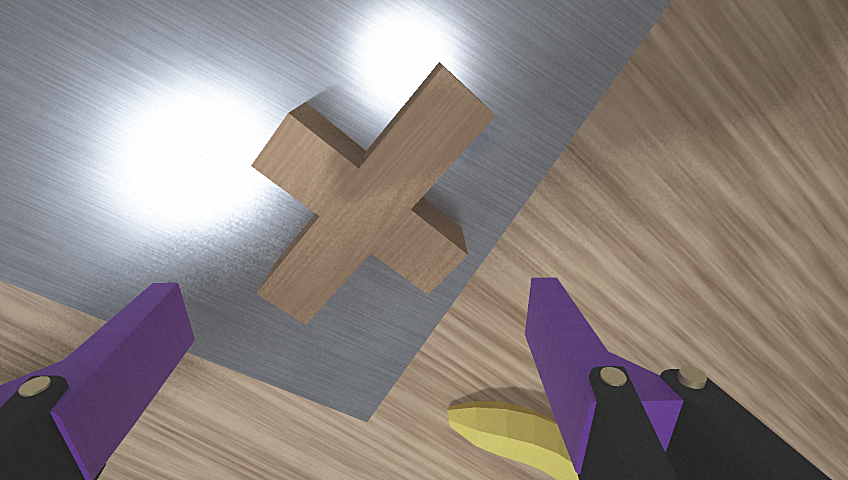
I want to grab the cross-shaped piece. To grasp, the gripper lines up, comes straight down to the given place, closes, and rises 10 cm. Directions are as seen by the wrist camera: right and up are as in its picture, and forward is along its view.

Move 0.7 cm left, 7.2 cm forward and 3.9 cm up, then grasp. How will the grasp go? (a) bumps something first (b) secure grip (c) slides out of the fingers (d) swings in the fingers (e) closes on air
b
